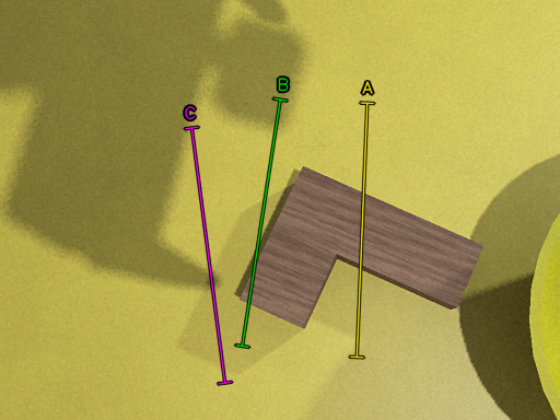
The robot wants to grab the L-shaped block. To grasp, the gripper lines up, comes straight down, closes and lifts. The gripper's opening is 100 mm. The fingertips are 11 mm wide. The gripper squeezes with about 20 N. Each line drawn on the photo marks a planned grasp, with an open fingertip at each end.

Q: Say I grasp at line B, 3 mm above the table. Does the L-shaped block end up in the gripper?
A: No.
